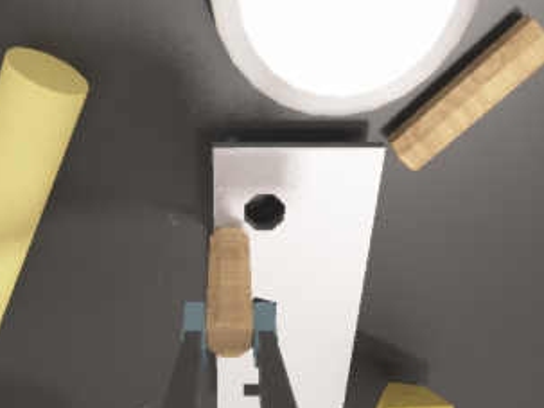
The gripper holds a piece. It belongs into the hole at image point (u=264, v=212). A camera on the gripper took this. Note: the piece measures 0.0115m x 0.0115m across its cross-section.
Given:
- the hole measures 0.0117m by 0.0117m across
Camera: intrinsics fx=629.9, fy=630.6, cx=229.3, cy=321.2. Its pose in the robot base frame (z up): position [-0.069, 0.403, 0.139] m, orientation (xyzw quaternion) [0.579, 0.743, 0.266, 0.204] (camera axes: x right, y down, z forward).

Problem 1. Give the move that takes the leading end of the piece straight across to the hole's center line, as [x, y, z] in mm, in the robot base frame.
[-12.1, 7.2, 0.0]
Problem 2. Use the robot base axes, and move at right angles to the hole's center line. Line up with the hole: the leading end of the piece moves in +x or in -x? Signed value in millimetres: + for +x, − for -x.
-12
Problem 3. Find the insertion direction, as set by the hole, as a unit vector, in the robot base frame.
[0.00, 0.00, -1.00]
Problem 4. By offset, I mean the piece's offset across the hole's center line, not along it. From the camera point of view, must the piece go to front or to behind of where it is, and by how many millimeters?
To front, 9 mm
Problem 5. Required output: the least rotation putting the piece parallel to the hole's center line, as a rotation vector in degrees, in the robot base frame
[0, 0, 0]
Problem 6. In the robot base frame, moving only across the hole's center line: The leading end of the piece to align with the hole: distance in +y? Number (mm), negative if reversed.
+7
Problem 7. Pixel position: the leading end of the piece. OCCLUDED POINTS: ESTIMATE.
[229, 243]
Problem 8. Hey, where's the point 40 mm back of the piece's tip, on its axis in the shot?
[229, 329]
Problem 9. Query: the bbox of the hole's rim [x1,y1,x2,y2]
[244, 194, 285, 230]
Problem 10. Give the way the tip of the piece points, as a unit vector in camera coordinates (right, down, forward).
[0.00, -0.63, 0.78]
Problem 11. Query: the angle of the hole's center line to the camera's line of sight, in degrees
30°
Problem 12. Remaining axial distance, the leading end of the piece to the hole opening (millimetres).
0 mm
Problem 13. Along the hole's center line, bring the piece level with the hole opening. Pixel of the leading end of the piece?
[229, 242]
